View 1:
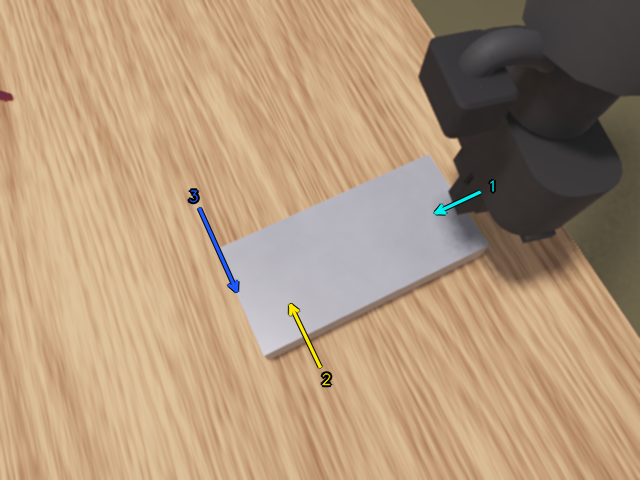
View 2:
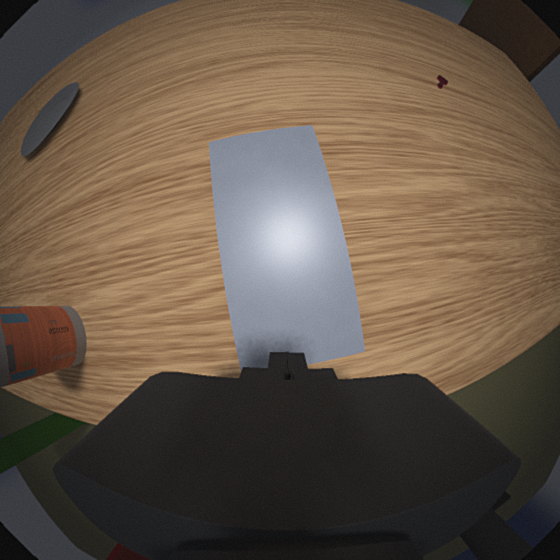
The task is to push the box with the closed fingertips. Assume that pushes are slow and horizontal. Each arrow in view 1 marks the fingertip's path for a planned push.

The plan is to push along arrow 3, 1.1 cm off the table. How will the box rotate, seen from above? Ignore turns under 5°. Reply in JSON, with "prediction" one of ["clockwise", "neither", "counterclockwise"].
{"prediction": "counterclockwise"}
